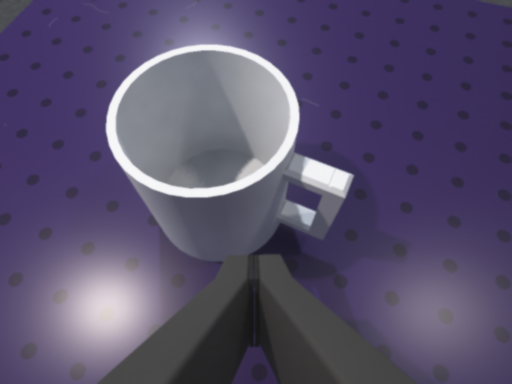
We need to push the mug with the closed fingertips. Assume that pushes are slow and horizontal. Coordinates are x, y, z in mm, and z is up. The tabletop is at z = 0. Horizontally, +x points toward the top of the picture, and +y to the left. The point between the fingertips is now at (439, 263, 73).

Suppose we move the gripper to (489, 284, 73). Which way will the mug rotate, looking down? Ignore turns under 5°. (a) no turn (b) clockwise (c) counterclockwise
b
